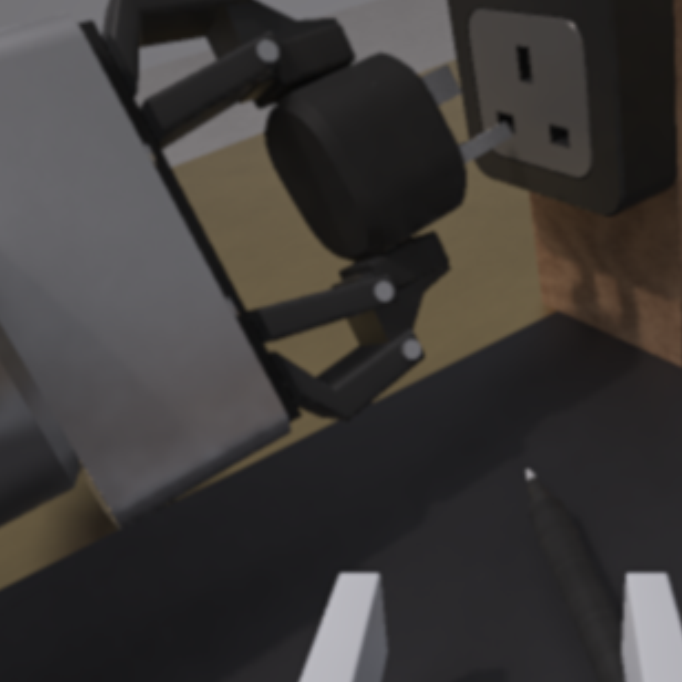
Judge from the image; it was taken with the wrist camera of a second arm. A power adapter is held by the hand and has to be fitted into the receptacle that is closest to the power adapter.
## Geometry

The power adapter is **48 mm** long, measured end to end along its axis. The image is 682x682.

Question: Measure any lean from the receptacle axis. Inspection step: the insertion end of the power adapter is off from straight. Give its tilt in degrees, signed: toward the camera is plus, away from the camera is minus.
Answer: 1.9°
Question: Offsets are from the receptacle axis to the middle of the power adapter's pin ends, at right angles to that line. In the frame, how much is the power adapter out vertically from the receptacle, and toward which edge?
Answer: 2.0 mm, toward the top edge
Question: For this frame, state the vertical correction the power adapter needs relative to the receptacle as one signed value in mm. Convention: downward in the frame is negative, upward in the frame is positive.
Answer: -2.0 mm
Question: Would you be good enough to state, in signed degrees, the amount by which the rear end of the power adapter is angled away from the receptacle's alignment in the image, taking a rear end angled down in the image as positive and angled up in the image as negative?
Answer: +7.2°
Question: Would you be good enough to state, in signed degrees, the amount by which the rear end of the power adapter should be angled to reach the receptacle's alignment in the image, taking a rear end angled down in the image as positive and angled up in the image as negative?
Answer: -7.2°
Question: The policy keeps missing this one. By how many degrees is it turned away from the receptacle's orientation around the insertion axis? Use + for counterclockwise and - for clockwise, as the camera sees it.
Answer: 23.9°
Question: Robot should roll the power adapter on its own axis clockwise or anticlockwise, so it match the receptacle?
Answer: clockwise
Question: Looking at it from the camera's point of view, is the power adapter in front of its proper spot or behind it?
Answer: behind
